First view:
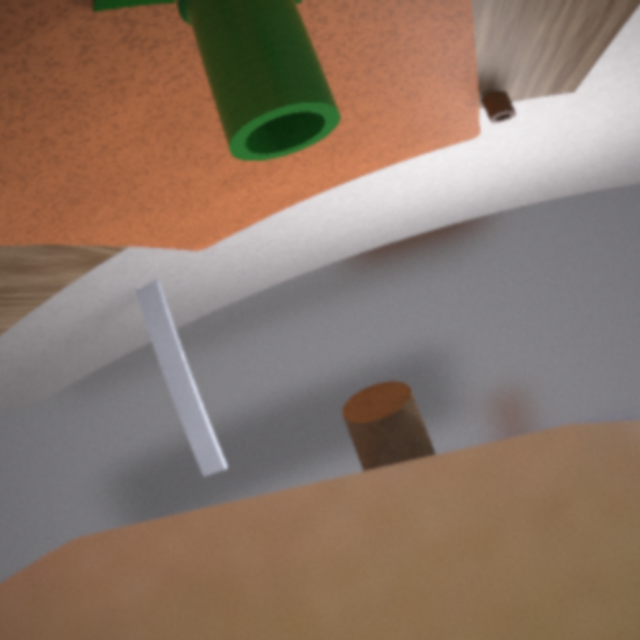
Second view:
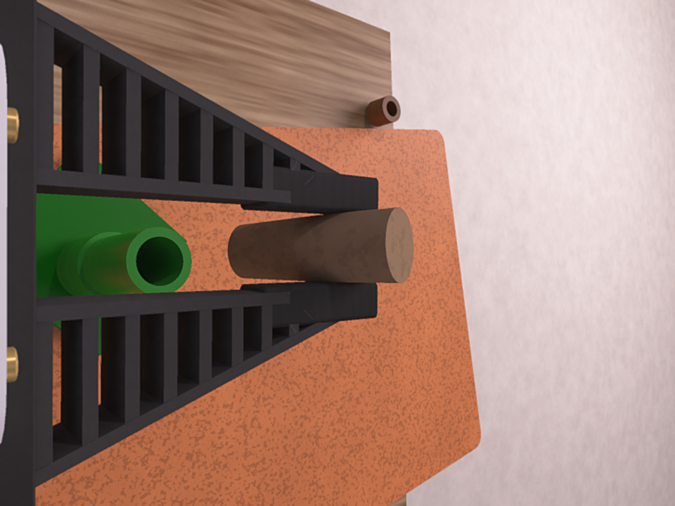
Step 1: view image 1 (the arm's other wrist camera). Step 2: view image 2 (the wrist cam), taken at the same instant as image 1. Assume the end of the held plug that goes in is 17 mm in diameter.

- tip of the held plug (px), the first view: (376, 400)
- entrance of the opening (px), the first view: (285, 133)
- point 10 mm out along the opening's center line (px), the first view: (298, 171)
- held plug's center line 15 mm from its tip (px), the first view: (397, 457)
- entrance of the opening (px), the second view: (160, 261)
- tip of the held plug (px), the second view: (244, 251)
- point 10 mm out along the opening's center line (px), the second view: (172, 260)
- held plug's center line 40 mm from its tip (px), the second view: (378, 246)
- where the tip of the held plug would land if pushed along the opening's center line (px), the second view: (151, 260)
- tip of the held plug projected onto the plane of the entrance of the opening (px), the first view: (281, 127)

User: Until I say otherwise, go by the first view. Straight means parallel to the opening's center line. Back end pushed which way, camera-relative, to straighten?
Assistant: Toward the camera.

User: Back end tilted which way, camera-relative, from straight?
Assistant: Away from the camera.

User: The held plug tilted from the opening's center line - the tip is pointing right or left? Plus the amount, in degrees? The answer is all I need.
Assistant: left, 2 deg

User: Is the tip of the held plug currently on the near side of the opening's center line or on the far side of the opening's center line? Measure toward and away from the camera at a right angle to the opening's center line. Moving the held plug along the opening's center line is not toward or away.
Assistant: near side

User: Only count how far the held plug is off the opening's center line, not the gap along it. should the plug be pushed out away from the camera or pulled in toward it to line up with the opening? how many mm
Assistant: pushed out away from the camera, 3.4 mm
